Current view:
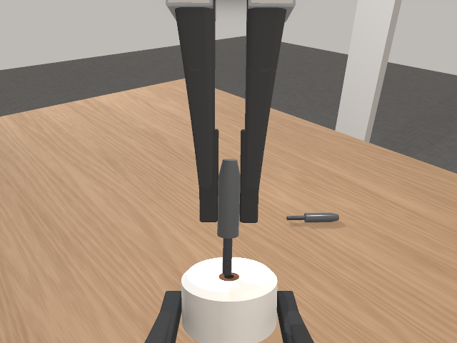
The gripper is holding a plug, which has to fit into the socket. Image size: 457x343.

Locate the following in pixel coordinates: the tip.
(226, 274)
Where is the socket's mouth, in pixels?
(229, 276)
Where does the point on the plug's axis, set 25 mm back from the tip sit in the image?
(228, 219)
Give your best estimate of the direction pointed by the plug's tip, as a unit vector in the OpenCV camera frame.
[-0.03, 0.99, 0.17]
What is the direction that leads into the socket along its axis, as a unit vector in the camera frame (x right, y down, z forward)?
[0.00, 0.99, 0.14]
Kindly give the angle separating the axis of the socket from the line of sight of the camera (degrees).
66
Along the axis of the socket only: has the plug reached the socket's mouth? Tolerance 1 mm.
yes
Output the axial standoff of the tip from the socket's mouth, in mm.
0.2
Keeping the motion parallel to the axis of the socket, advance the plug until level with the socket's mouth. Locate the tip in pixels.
(226, 274)
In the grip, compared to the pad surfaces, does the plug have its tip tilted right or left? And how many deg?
1 degree left
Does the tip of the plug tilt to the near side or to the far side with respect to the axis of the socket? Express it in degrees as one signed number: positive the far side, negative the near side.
1
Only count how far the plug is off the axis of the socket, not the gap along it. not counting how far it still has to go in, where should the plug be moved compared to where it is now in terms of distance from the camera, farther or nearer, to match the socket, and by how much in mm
nearer, 2.1 mm
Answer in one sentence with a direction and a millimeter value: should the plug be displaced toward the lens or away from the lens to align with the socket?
It should be displaced 2.1 mm toward the lens.
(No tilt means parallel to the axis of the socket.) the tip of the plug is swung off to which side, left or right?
left
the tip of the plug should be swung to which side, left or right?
right
